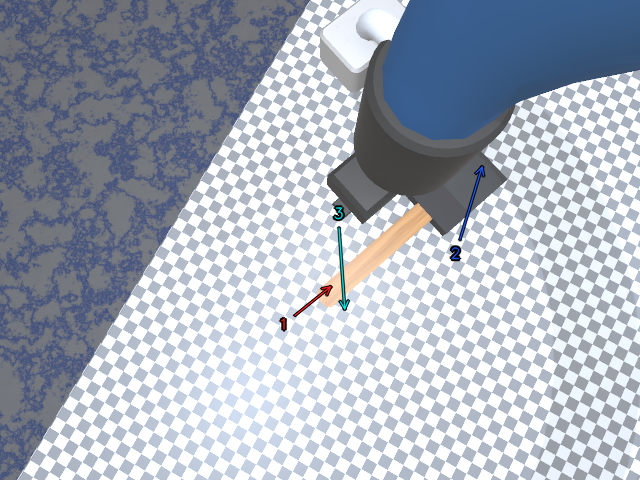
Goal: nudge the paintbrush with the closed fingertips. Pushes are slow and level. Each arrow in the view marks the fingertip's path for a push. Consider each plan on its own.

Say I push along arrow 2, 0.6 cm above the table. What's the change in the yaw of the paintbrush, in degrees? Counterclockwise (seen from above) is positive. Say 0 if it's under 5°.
12

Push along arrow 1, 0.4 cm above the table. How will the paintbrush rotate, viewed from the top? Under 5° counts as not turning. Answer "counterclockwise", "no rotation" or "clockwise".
no rotation

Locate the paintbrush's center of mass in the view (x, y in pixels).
(423, 212)
